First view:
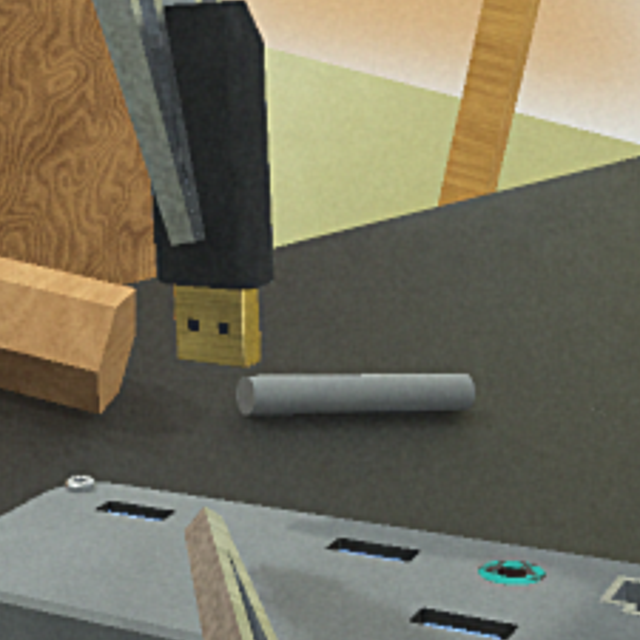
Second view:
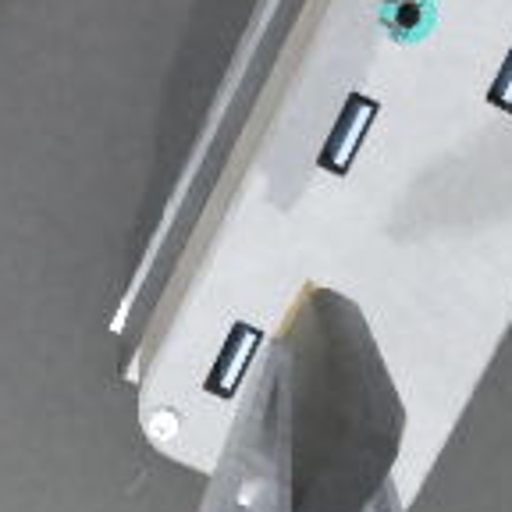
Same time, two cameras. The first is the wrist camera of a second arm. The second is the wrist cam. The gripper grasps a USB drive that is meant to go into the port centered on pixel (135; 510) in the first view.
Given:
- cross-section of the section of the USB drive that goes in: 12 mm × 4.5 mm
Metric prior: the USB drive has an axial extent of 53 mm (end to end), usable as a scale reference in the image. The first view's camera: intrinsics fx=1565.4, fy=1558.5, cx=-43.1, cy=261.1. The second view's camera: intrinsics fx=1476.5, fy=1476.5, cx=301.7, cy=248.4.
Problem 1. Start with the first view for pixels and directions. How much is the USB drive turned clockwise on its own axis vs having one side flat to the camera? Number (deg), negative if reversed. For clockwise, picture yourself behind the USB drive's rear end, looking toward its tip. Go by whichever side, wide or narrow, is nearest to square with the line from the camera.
+34
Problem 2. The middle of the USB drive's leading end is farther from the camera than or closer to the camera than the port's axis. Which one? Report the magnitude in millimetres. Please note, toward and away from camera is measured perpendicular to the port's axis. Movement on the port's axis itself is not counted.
closer, 8.8 mm
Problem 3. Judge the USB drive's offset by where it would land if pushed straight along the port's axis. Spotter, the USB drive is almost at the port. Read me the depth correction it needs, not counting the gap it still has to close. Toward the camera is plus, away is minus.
-8.8 mm
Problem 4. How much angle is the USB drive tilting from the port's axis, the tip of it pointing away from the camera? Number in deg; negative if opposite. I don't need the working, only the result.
0
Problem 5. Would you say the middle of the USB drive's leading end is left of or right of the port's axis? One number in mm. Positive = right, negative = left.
+14.1
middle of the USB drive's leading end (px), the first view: [218, 360]
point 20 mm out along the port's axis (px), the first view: [127, 389]
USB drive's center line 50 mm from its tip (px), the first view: [201, 24]
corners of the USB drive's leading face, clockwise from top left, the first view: [176, 359], [193, 352], [261, 361], [245, 368]
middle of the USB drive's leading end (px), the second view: [299, 322]
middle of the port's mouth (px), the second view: [233, 360]
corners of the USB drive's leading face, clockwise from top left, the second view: [308, 277], [336, 293], [290, 366], [262, 350]
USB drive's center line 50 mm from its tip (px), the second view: [342, 472]
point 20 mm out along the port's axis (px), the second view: [240, 407]
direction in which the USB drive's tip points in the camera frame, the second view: [-0.09, -0.26, 0.96]
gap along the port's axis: 26.3 mm
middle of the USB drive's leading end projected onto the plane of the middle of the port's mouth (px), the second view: [283, 268]
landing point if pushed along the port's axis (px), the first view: [227, 527]
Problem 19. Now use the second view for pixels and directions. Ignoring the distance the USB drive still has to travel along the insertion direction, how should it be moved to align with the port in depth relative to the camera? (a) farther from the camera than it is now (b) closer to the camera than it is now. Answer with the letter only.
a
